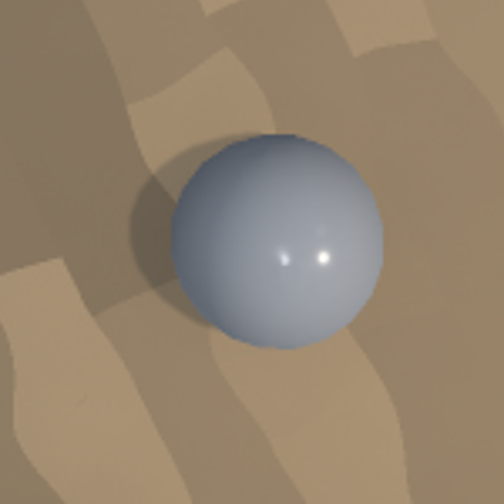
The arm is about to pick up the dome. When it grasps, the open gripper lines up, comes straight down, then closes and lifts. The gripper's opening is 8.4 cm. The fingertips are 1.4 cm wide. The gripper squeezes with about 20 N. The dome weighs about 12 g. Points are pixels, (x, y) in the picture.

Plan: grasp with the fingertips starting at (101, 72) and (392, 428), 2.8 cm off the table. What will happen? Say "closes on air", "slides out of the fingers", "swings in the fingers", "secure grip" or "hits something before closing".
closes on air
